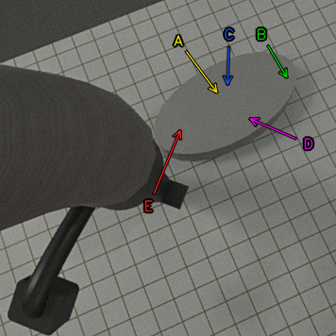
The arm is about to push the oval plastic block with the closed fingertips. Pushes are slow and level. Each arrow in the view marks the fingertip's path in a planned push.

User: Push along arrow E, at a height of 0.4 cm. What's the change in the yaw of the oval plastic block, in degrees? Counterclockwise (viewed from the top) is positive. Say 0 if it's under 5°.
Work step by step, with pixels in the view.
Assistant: The push goes from [153, 193] to [180, 130].
In the view, it goes mostly up.
The center of mass is at [226, 106].
The push's line passes left of the center of mass.
Pushing up, left of the center of mass, turns it clockwise.
Answer: -10
